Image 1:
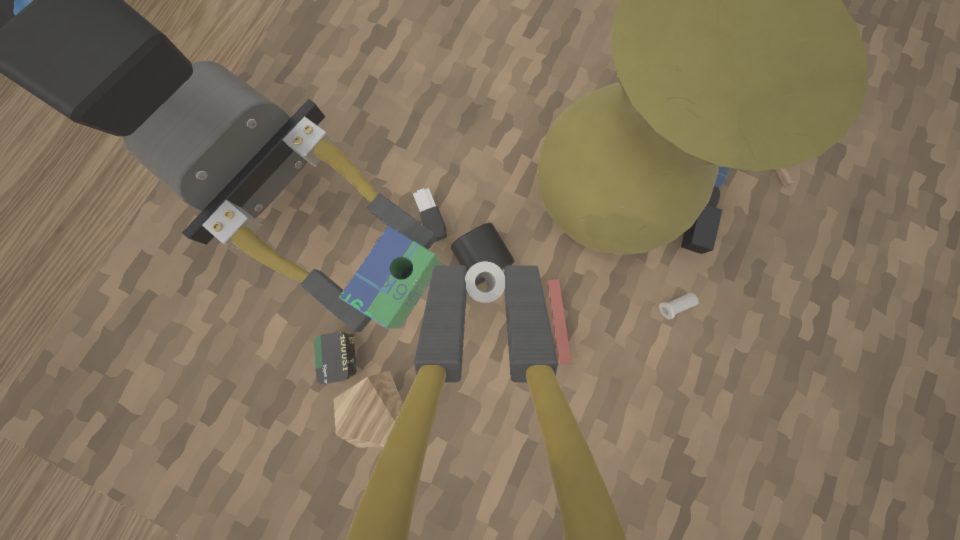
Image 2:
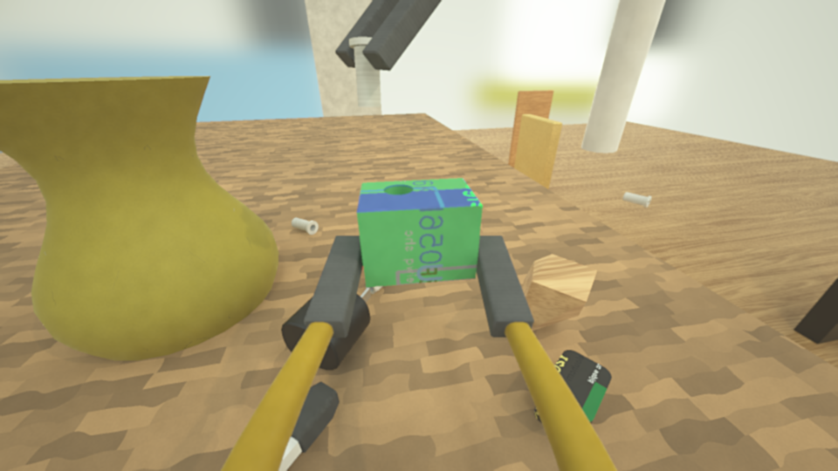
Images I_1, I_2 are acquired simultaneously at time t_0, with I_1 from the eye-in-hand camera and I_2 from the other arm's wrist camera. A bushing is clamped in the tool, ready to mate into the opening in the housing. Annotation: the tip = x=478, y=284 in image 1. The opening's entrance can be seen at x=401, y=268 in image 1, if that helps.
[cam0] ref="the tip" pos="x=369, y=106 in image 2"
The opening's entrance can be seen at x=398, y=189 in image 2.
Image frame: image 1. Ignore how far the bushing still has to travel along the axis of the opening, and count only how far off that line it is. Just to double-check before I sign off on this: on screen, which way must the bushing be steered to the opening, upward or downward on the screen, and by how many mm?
Upward, 9.7 mm
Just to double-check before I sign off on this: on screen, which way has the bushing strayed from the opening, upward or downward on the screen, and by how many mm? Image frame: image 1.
Downward, 9.7 mm
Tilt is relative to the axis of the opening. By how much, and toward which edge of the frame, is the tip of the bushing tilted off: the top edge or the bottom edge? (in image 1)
5° toward the top edge
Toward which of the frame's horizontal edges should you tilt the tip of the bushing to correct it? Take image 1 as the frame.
Toward the bottom edge
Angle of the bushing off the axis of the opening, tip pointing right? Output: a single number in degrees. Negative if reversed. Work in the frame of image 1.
-4
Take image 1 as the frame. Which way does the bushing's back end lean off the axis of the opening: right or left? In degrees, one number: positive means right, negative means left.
4
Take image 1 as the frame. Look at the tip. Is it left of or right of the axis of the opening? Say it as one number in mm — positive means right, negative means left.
32.2
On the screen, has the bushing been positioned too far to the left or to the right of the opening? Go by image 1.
It has been positioned too far to the right.
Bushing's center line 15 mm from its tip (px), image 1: x=483, y=283
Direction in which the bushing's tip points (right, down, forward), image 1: [-0.09, 0.08, 0.99]
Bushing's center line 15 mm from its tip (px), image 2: x=367, y=62
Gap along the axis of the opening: 22.1 mm
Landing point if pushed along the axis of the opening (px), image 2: x=374, y=163
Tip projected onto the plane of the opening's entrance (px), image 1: x=477, y=291
